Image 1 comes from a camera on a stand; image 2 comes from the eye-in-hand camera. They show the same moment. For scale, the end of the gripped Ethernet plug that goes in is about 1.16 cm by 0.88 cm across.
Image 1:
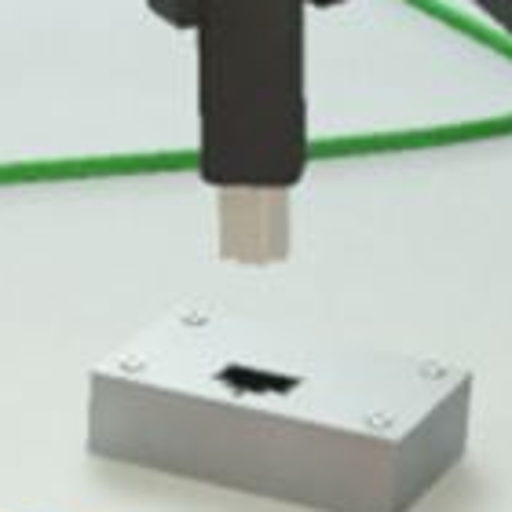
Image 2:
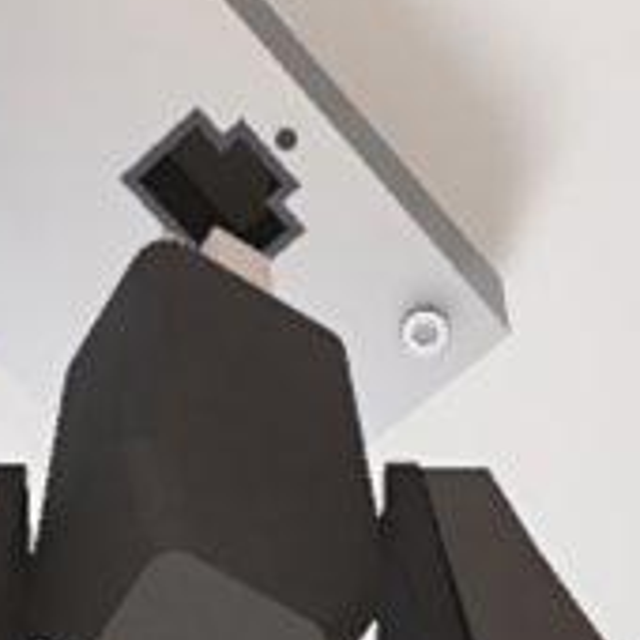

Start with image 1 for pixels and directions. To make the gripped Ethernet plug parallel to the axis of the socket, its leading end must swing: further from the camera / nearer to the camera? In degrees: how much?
2° nearer
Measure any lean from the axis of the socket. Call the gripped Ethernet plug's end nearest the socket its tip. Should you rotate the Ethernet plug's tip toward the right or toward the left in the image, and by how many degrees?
Toward the left, 5°
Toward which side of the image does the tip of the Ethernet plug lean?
Right
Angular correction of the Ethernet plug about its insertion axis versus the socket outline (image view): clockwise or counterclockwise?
clockwise
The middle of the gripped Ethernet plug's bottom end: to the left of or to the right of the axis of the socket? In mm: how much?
1.7 mm left
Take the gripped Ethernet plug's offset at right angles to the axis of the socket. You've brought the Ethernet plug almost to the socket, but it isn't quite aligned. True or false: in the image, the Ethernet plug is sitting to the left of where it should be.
True
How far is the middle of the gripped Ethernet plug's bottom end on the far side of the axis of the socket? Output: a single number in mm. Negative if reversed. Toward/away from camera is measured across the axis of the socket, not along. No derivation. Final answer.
0.6
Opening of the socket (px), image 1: (257, 379)
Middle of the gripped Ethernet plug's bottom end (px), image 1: (255, 254)
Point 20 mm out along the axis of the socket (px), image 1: (264, 272)
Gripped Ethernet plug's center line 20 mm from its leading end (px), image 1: (253, 146)
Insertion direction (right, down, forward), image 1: [-0.01, 0.95, 0.31]
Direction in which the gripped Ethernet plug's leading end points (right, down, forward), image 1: [0.07, 0.94, 0.33]
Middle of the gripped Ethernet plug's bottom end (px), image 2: (205, 301)
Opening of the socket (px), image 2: (213, 204)
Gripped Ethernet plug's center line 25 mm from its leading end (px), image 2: (205, 421)
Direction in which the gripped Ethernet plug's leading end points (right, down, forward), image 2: [0.01, -0.50, 0.87]
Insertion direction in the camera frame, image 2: [0.09, -0.49, 0.86]
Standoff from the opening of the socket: 23.0 mm
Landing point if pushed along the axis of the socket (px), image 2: (227, 218)
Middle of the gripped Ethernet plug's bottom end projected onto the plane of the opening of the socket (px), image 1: (247, 377)
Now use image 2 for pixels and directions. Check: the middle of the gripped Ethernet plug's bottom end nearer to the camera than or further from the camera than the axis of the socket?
Further
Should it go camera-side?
Yes.
